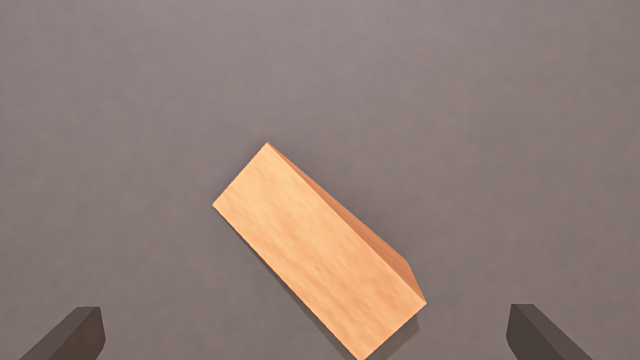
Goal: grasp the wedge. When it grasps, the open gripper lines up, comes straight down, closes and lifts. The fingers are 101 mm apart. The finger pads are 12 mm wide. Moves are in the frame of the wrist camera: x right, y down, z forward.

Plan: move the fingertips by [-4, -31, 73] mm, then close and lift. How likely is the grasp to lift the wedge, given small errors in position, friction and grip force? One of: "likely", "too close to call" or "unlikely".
unlikely

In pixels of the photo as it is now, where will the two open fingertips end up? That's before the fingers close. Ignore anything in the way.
[184, 190] and [421, 191]
